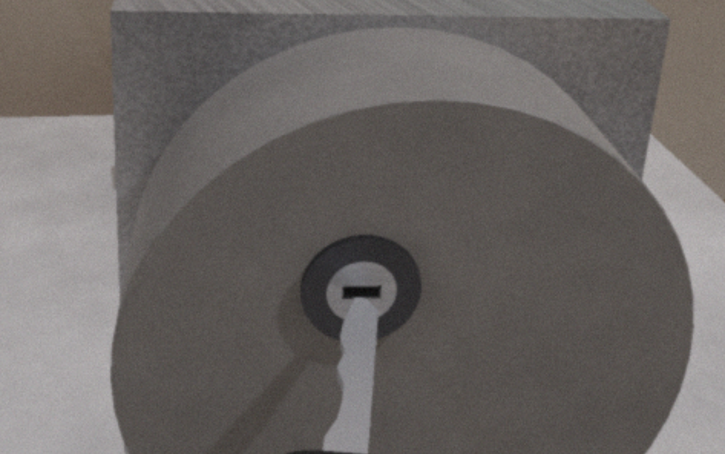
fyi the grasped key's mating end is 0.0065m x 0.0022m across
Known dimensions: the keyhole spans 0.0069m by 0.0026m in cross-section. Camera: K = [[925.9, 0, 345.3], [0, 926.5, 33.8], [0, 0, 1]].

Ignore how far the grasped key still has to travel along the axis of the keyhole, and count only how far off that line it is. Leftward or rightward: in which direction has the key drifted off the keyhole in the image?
Leftward

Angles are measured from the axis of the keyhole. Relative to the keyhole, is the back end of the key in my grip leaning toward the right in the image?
No

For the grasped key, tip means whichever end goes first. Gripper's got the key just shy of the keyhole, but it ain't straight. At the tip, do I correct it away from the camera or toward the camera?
Away

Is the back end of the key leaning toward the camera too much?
No

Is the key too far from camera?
Yes
